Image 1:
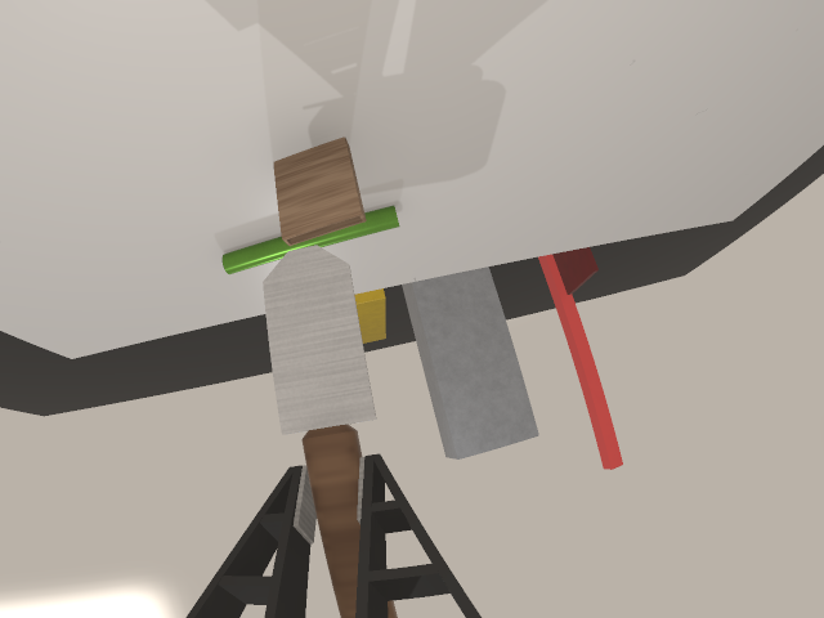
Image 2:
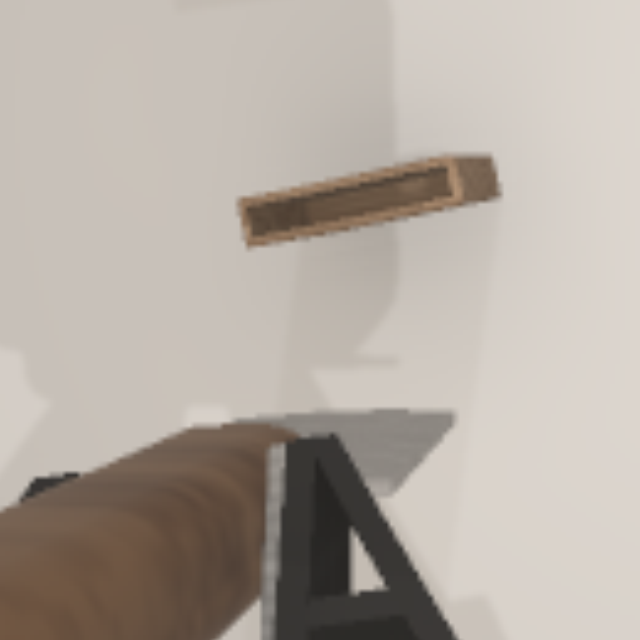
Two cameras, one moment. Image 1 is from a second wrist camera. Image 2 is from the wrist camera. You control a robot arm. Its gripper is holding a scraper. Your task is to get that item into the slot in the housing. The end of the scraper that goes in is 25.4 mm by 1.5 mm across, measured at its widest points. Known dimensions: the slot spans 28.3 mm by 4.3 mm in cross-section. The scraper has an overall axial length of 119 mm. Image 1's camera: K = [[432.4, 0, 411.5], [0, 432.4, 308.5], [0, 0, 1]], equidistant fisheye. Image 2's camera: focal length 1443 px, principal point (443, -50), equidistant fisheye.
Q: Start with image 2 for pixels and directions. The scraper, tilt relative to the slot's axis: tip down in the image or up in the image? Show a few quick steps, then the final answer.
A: Tip at (358, 413)
50 mm back along its center line: (249, 488)
If it were straight, that would be at (226, 504)
The difference has a component of 17.6 px up in the image
At about 10.89 px/mm, that's 17.6 / 10.89 = 1.6 mm
Its rear end leans asin(1.6 / 50) = 2° that way, so its tip points down in the image
Answer: Down

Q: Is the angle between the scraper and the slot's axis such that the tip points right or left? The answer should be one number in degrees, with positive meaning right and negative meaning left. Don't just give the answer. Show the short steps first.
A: Tip at (358, 413)
50 mm back along its center line: (249, 488)
If it were straight, that would be at (226, 504)
The difference has a component of 23.4 px right
At about 10.88 px/mm, that's 23.4 / 10.88 = 2.2 mm
Its rear end leans asin(2.2 / 50) = 3° that way, so its tip points left
Answer: -3

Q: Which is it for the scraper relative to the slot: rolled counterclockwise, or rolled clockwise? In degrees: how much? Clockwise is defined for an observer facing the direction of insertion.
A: 8° clockwise

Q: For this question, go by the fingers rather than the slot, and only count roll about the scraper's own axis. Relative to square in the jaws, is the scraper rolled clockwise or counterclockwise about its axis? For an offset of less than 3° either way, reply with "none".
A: Clockwise

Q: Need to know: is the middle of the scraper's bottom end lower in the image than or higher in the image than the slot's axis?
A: Lower

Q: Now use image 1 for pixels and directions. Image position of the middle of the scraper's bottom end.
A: (302, 248)

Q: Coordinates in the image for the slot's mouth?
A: (324, 230)

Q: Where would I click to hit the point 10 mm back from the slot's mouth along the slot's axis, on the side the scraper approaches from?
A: (328, 254)

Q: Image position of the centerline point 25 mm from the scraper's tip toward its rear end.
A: (313, 331)

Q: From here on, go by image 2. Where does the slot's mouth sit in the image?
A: (347, 202)

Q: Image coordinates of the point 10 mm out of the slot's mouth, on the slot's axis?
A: (328, 203)

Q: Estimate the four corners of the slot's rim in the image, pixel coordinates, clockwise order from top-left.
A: (245, 206), (446, 164), (453, 196), (252, 237)

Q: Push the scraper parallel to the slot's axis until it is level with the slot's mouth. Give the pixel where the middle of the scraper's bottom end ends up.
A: (391, 390)

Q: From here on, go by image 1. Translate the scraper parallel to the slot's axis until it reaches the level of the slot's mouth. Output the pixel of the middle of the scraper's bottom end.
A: (295, 195)

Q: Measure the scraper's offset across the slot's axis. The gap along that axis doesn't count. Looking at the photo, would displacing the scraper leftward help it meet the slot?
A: No

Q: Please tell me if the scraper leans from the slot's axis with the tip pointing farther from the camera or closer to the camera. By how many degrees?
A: 2° closer
